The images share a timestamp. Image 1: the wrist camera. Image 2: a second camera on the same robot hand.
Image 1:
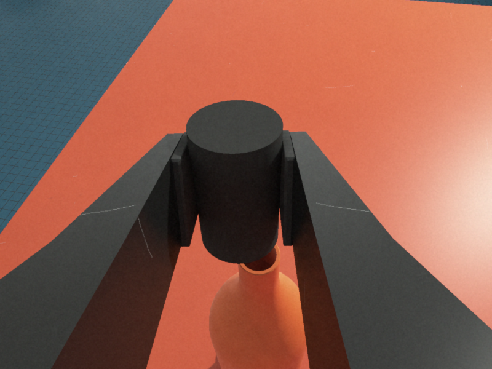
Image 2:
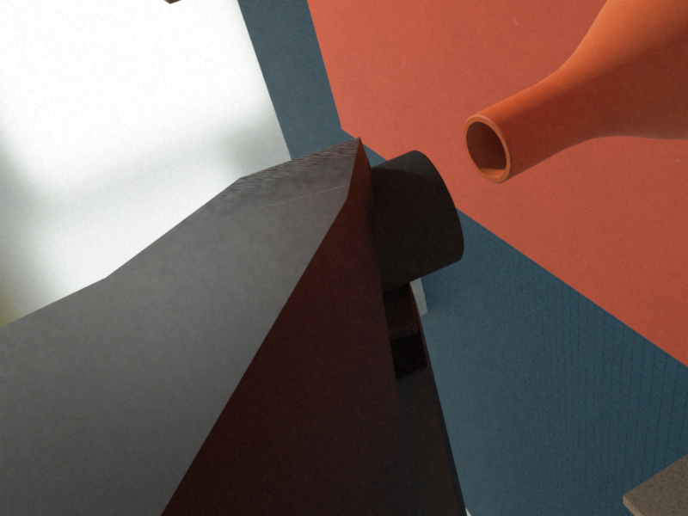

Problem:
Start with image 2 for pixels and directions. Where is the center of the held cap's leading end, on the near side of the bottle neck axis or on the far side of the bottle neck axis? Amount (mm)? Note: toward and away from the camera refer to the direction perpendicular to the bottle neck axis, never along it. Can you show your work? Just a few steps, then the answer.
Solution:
Image 2: leading end at (436, 205), bottle neck at (485, 150)
Image 1: leading end at (240, 233), bottle neck at (258, 254)
Let g be the gap along the axis, d the offset away from image 2's camera, and s the offset downward in image 2
s ≈ 3.7 mm
In image 2 it looks 9.3 mm out along the axis: 0.84 g + 0.54 d - 0.01 s = 9.3
In image 1 it looks 4.6 mm out along the axis: 0.45 g + 0.82 d - 0.35 s = 4.6
Solving: g = 10.0 mm, d = 1.7 mm
=> 1.7 mm to the far side
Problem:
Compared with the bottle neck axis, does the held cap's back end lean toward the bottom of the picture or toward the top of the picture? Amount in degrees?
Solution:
5° up
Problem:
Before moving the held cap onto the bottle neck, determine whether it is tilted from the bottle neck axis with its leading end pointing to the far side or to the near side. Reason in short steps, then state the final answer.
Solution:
Leading end at (436, 205)
10 mm back along its center line: (371, 232)
If it were straight, that would be at (377, 236)
The difference has a component of 4.2 px to the far side
At about 2.34 px/mm, that's 4.2 / 2.34 = 1.8 mm
Its back end leans asin(1.8 / 10) = 10° that way, so its leading end points to the near side
=> Near side
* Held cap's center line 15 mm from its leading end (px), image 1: (237, 182)
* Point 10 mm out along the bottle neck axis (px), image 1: (258, 233)
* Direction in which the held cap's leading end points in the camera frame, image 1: [0.02, 0.75, 0.66]
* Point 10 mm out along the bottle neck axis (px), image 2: (428, 179)
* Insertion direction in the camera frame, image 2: [0.85, -0.45, 0.26]
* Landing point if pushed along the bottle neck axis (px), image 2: (491, 176)
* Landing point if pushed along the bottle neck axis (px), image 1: (241, 254)
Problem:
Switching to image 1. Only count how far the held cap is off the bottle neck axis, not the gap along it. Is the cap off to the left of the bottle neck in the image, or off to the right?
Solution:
It's off to the left.
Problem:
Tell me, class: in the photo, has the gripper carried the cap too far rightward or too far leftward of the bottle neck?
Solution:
It has carried it too far leftward.
